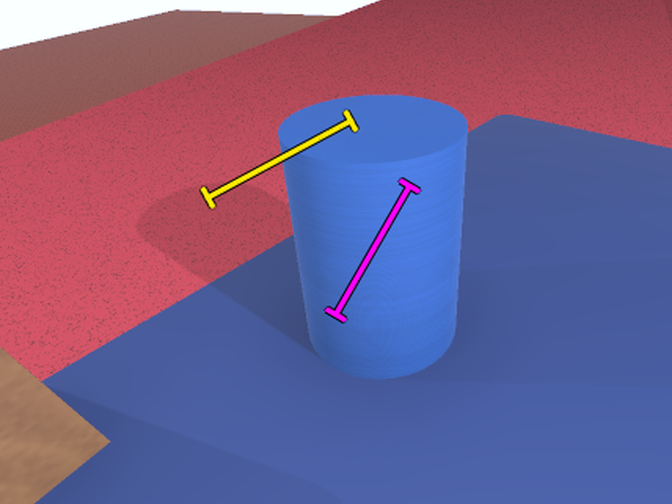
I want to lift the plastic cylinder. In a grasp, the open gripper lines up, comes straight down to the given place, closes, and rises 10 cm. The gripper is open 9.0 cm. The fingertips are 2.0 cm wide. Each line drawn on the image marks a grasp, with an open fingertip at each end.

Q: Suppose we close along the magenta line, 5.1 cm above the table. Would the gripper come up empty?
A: No.
